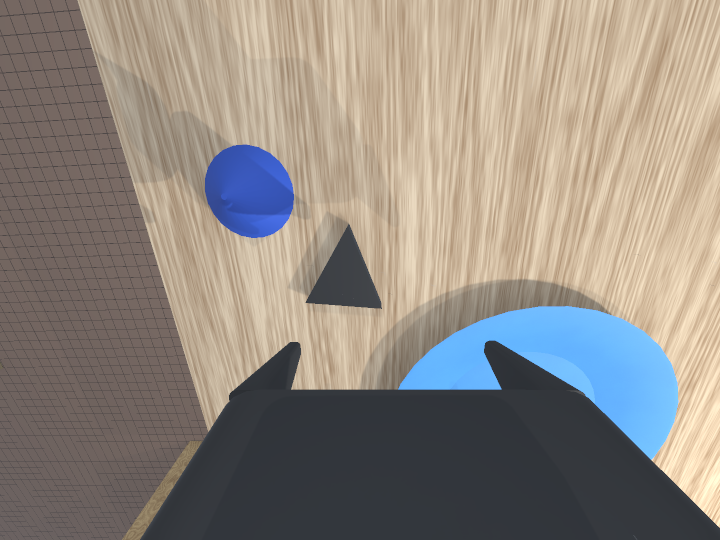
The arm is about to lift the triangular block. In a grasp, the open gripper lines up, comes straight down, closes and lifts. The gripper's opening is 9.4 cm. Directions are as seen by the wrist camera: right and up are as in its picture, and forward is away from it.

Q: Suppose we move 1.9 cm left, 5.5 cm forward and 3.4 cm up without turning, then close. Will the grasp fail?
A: Yes.
